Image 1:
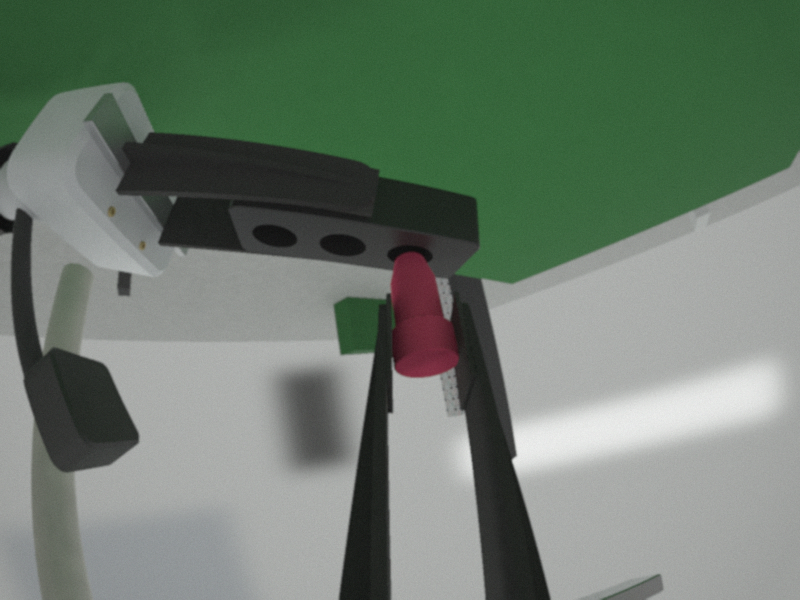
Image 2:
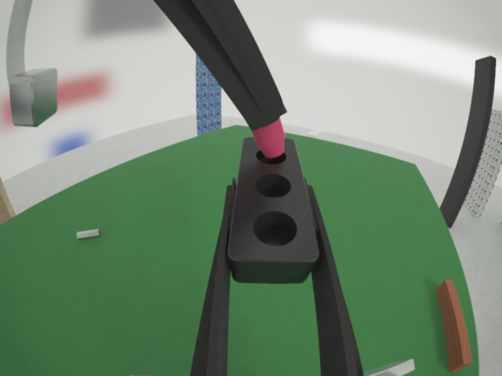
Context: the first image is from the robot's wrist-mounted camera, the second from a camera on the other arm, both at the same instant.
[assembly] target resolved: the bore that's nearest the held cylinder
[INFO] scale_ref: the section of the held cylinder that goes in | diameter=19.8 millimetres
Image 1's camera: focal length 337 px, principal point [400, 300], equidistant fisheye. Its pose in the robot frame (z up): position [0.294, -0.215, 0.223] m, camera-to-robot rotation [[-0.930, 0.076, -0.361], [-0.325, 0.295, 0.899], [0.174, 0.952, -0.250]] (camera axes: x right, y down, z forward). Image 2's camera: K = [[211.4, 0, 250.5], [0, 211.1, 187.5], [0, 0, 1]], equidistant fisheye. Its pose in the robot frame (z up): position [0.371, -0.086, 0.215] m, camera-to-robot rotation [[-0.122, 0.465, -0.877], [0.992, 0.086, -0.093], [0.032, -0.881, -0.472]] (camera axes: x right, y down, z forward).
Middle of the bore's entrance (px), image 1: [409, 256]
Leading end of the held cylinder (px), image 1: [409, 262]
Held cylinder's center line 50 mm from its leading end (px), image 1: [427, 363]
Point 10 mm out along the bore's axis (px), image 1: [408, 276]
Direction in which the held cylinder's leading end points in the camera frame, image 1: [-0.11, -0.80, 0.58]
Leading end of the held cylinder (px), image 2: [274, 152]
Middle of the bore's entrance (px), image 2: [271, 155]
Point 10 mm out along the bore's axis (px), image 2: [272, 142]
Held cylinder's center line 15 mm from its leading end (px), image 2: [268, 132]
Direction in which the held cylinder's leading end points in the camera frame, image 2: [0.31, 0.77, 0.56]
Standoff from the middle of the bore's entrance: 0.0023 m
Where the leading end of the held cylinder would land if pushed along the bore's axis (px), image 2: [274, 155]
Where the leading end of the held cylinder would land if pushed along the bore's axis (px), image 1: [409, 258]

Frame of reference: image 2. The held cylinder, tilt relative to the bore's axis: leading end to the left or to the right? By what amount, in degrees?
Right, 19 degrees

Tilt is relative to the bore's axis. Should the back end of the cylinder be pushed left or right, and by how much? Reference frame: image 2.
Right, 19°

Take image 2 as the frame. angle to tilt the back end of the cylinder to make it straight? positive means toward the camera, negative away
+4°

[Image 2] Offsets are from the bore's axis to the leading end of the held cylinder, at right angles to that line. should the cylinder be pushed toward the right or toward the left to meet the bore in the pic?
toward the left

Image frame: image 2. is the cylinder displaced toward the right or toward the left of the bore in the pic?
toward the right

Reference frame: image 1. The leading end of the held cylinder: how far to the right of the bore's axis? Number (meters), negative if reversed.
0.0000
